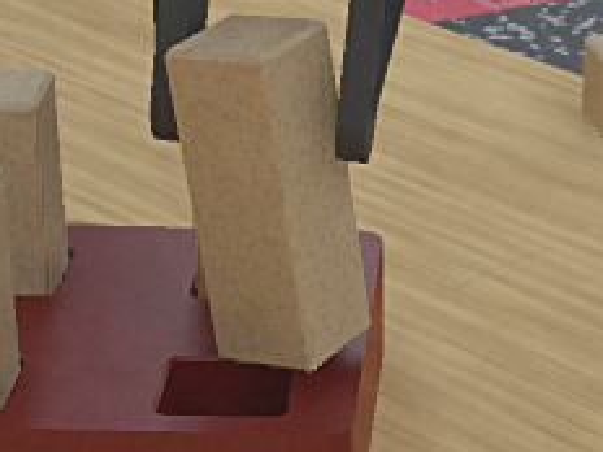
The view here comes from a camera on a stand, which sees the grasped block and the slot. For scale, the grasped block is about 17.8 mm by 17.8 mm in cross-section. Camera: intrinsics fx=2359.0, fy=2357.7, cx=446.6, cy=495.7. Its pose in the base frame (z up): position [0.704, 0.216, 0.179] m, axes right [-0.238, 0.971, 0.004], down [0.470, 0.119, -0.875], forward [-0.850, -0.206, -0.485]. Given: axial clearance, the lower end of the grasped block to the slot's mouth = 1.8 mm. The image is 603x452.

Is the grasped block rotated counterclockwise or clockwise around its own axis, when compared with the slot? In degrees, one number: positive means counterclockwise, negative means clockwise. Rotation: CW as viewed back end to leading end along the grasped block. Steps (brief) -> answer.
Across its leading end, its midline runs from [253, 338] to [339, 350]
Matched to the slot, that would run from [245, 348] to [347, 339]
So it's rolled about 28° clockwise
Final answer: -28
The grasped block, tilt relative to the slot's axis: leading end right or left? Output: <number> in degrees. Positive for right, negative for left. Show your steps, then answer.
Leading end at [296, 344]
30 mm back along its center line: [266, 161]
If it were straight, that would be at [290, 160]
The difference has a component of 24.5 px left
At about 6.77 px/mm, that's 24.5 / 6.77 = 3.6 mm
Its back end leans asin(3.6 / 30) = 7° that way, so its leading end points right
Final answer: 7
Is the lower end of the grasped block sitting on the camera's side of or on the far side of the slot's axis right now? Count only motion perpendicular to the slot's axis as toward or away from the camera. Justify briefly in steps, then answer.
Leading end at [296, 344], slot at [226, 385]
Gap along the axis ≈ 1.8 mm
Pushed straight in, it lands at [296, 354]
Its miss has a component of 28.5 px away from the camera
Scale that way ≈ 2.86 px/mm
Offset = 28.5 / 2.86 = 10.0 mm
Final answer: far side
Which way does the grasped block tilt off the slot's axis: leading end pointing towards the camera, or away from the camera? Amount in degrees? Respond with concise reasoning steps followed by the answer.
Leading end at [296, 344]
30 mm back along its center line: [266, 161]
If it were straight, that would be at [290, 160]
The difference has a component of 1.3 px away from the camera
At about 2.43 px/mm, that's 1.3 / 2.43 = 0.5 mm
Its back end leans asin(0.5 / 30) = 1° that way, so its leading end points towards the camera
Final answer: towards, 1°
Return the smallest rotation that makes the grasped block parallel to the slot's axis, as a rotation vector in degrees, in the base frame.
[-7, -1, 0]
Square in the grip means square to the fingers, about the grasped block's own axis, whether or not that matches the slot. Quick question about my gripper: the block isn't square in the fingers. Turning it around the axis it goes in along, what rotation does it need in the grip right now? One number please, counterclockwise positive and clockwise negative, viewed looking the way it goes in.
25°
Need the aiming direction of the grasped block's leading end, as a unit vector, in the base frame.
[-0.02, 0.12, -0.99]
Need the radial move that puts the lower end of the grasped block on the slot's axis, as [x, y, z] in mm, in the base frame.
[12.9, -7.1, 0.0]
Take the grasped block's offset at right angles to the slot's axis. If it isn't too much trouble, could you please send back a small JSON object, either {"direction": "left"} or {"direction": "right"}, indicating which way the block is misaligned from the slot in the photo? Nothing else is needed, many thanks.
{"direction": "right"}
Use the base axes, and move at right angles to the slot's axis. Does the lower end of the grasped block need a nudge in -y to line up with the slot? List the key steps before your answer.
Move right ≈ -10.9 mm, along [-0.32, 0.95, 0.00]
Move away from the camera ≈ -10.0 mm, along [-0.95, -0.32, 0.00]
y: -10.9 × 0.95 + -10.0 × -0.32 = -7.2 mm
Final answer: yes
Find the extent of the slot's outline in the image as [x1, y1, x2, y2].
[153, 356, 295, 415]
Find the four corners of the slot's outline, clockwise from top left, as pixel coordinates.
[172, 356], [295, 359], [283, 415], [153, 412]
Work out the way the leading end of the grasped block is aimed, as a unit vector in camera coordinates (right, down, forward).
[0.12, 0.87, 0.48]
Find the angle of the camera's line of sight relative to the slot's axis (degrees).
64°
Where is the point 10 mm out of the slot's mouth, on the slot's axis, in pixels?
[223, 325]
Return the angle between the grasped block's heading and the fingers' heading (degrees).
29°
